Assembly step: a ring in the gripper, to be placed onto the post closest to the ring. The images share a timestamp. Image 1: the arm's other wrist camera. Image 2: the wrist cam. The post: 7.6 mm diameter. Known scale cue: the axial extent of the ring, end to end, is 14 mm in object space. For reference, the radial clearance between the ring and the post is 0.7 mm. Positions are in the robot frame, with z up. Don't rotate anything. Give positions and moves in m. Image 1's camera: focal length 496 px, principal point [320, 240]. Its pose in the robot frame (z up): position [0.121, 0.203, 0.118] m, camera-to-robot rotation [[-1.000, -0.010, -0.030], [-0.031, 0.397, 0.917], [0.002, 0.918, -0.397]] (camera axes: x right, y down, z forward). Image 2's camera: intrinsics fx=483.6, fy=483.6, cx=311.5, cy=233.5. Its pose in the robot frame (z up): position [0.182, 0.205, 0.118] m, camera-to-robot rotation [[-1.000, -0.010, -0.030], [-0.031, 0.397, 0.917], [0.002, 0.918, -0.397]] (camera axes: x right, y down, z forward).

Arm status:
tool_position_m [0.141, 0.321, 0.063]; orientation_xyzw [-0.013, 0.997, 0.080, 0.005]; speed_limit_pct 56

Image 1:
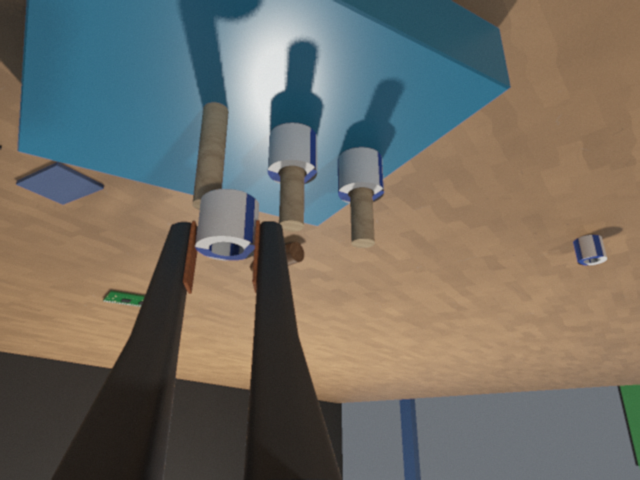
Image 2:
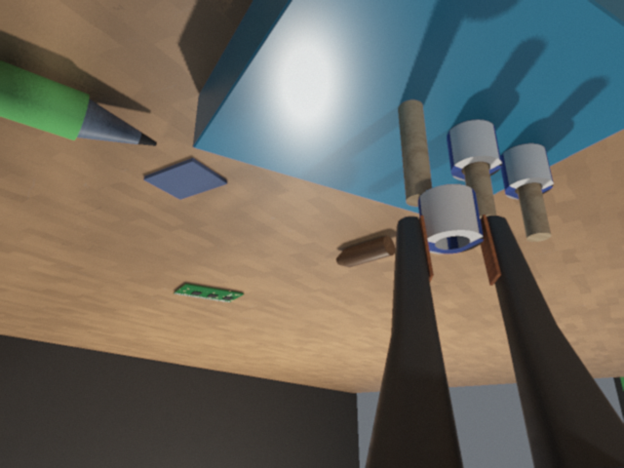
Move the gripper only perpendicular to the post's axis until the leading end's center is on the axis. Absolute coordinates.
[0.148, 0.323, 0.063]
